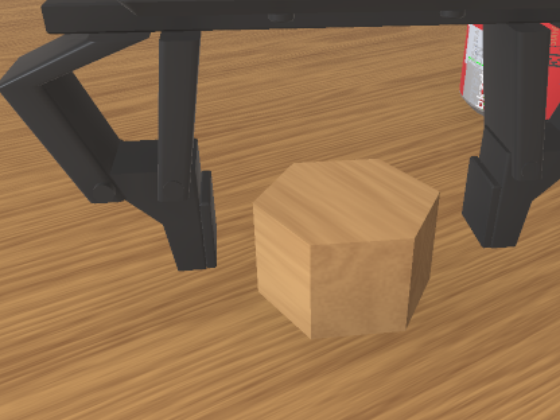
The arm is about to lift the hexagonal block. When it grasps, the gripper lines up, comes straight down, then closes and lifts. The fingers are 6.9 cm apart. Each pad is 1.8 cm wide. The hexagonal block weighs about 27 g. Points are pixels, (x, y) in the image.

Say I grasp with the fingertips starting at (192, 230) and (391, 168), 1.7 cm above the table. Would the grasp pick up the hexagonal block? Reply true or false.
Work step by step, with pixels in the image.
Way in: clear.
The fingers overlap it by 1.1 cm from their tips.
They meet a corner or a slope.
That's too steep for friction to hold.
Answer: false
